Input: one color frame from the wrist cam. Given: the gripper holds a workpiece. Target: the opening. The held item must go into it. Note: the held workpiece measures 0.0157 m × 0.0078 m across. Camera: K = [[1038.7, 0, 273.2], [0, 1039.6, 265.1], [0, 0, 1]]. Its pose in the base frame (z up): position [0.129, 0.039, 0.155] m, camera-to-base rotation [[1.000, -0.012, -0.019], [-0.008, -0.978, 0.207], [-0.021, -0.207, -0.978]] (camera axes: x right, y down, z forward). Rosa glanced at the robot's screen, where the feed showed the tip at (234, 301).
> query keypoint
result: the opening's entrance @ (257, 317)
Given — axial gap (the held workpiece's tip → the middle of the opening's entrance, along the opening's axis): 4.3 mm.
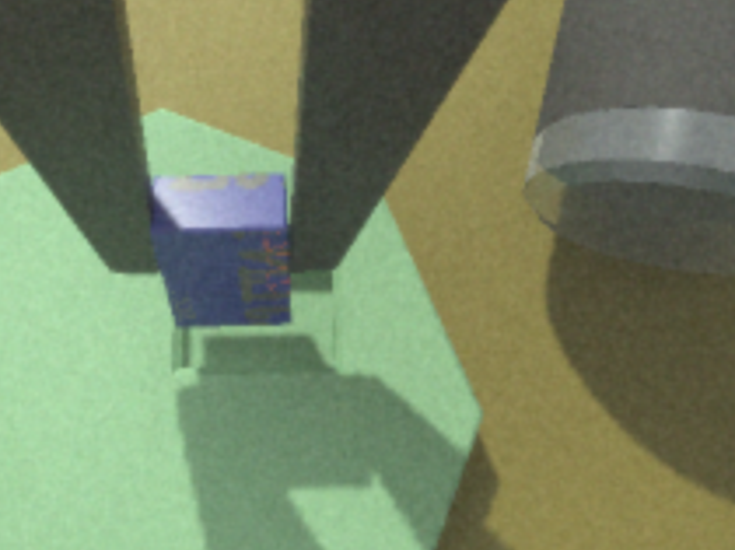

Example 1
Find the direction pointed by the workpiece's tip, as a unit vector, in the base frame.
[0.01, -0.28, -0.96]

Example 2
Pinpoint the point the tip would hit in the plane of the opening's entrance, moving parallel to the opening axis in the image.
(235, 307)

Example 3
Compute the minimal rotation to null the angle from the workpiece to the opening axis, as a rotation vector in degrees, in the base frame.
[16, 1, 0]

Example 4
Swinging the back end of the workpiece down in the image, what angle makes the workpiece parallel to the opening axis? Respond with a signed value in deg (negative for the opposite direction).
16

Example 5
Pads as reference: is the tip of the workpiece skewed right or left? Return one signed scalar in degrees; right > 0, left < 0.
3

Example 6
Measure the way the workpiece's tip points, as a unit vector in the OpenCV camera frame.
[0.04, 0.48, 0.88]

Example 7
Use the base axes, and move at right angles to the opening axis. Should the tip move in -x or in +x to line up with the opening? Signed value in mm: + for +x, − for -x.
3

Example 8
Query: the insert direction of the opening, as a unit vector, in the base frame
[0.00, 0.00, -1.00]

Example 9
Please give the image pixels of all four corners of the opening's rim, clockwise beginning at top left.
(181, 270), (332, 268), (334, 364), (180, 366)

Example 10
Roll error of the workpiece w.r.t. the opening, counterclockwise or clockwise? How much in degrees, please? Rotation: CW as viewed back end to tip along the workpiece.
1 degree counterclockwise

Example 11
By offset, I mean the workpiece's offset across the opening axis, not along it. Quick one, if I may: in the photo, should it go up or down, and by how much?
Down, 1 mm

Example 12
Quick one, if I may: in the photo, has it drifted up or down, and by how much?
Up, 1 mm

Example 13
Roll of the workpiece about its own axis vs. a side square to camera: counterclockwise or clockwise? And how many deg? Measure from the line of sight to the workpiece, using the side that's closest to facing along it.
8 degrees clockwise

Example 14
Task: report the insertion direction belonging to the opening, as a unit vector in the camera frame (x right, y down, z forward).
[0.02, 0.21, 0.98]
